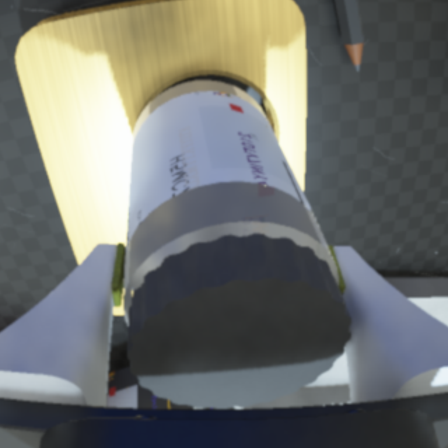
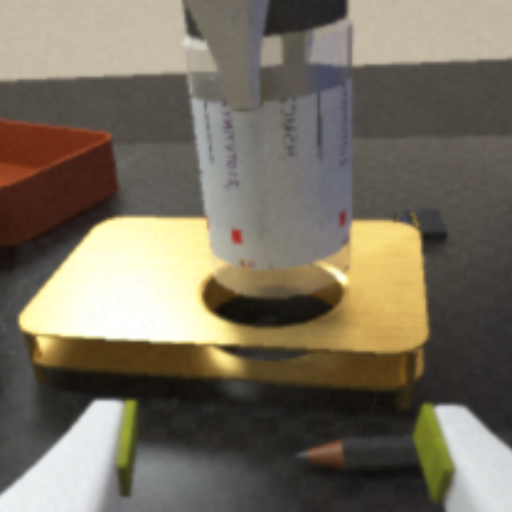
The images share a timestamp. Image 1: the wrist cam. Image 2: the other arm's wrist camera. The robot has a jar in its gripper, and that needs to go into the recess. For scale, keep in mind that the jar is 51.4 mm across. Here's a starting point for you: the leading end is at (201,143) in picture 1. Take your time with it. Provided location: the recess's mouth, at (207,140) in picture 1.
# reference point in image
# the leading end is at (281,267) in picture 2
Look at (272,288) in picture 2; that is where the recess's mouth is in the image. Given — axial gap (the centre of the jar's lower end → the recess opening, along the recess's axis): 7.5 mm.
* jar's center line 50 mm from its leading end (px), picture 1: (218,229)
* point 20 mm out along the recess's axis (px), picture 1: (214,165)
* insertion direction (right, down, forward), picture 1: [-0.06, -0.62, 0.78]
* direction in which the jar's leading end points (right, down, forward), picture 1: [-0.06, -0.65, 0.75]
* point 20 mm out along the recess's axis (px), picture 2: (271,239)
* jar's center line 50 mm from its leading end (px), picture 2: (272,129)
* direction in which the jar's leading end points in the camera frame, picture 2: [0.12, 0.80, 0.59]
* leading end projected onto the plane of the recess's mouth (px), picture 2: (281,285)
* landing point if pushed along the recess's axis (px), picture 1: (199,134)

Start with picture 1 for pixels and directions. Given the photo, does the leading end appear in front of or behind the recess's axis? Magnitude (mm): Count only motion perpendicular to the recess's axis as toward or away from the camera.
in front, 3.4 mm

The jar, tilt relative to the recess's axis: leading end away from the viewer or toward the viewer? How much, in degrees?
toward, 3°

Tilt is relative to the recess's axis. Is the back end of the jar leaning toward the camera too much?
No
